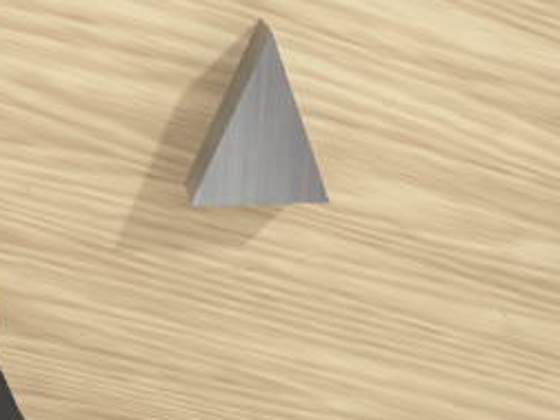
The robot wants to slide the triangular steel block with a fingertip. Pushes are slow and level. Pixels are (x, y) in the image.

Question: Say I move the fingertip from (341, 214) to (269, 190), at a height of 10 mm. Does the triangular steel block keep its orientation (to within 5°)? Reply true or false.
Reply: true
